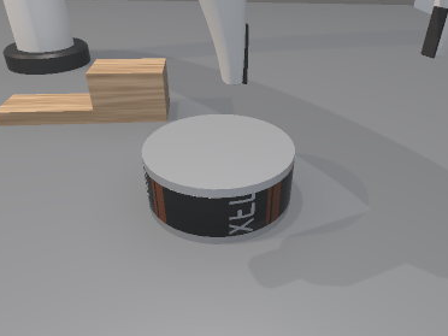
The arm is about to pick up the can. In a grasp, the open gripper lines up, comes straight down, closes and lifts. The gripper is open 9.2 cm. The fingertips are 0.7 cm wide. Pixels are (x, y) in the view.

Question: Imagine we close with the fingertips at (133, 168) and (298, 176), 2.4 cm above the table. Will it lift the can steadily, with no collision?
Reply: Yes
